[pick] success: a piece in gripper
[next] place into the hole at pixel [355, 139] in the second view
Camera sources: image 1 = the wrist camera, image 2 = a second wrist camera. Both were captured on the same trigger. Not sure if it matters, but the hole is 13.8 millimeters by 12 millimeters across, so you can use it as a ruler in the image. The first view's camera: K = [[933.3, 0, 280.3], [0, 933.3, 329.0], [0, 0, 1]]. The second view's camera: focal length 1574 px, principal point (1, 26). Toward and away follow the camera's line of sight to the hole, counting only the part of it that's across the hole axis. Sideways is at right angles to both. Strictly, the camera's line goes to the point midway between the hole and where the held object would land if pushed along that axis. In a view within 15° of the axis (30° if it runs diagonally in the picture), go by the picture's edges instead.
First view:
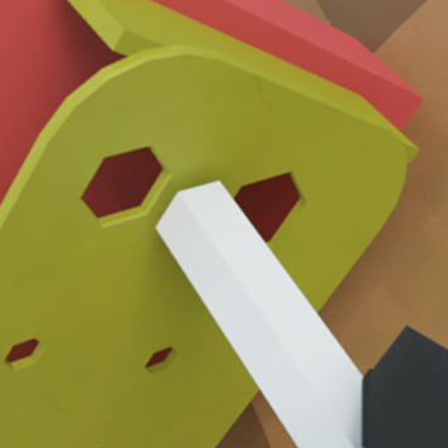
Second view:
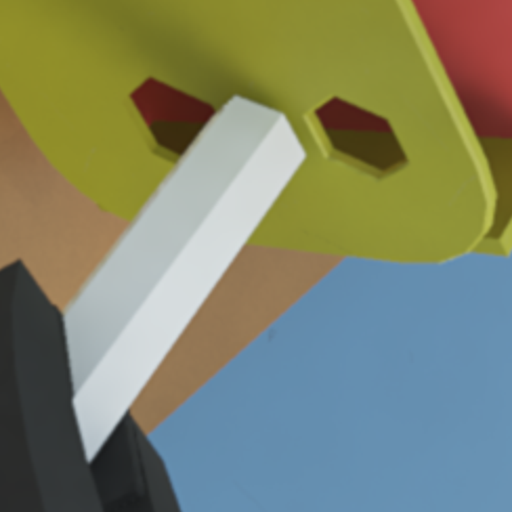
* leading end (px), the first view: (196, 215)
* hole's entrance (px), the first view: (126, 187)
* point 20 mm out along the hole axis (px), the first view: (199, 279)
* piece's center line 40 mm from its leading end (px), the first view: (333, 413)
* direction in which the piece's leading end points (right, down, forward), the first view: [-0.49, -0.70, 0.52]
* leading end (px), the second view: (258, 136)
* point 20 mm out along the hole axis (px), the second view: (276, 253)
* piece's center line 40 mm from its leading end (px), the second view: (94, 356)
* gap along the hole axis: 0.16 cm
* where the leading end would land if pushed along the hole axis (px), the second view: (264, 128)
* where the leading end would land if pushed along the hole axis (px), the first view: (191, 209)
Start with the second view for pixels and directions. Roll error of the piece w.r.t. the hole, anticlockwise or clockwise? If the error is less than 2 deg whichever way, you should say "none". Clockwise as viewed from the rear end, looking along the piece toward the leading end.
anticlockwise
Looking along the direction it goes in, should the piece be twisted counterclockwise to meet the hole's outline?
No.
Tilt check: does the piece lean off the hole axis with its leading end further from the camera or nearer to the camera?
further
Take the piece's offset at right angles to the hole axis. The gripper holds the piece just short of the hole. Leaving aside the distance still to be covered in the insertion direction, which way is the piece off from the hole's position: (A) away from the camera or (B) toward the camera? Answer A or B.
A
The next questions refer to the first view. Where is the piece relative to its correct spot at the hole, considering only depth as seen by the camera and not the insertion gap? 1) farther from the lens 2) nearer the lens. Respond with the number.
1
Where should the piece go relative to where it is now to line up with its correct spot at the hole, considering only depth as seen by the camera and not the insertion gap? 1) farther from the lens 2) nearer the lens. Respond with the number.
2
